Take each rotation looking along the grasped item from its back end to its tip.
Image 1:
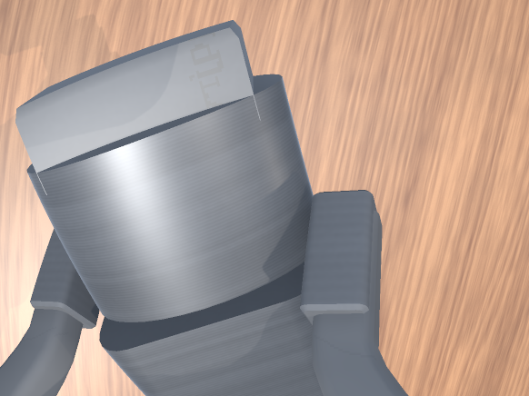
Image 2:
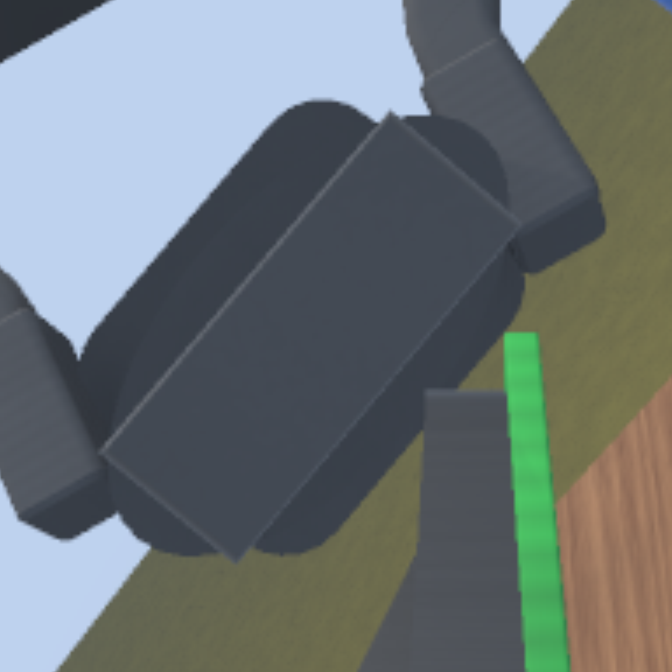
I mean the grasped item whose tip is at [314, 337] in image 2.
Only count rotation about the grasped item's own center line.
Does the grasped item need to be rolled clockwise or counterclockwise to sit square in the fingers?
Counterclockwise
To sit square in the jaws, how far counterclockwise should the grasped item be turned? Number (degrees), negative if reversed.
20
